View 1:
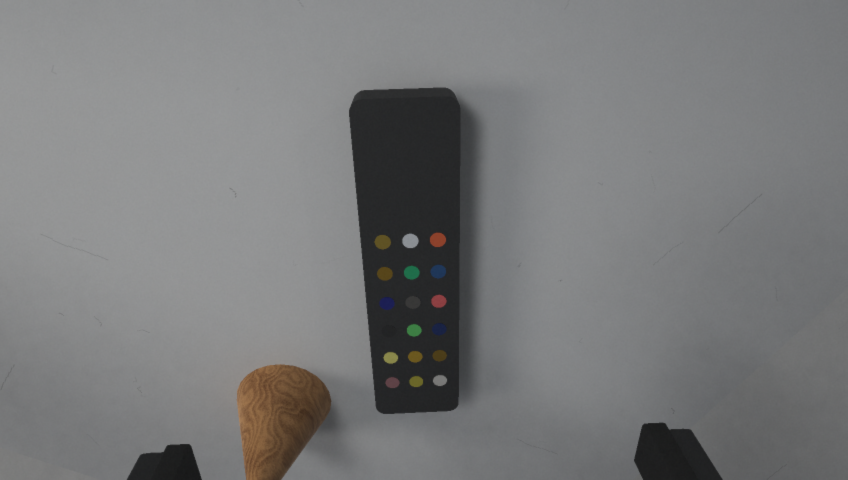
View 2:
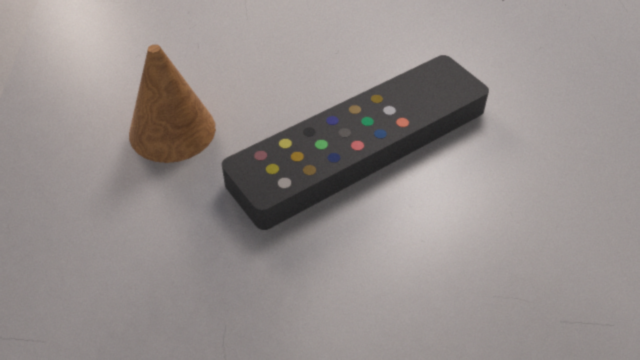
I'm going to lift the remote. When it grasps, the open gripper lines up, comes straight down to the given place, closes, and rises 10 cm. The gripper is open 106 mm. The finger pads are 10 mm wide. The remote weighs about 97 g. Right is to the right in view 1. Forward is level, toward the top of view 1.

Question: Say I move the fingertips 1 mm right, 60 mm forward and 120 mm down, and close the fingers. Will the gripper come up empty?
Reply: No.

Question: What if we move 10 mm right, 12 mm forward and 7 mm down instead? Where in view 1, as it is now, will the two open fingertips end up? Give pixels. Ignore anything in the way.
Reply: (237, 402) and (674, 383)
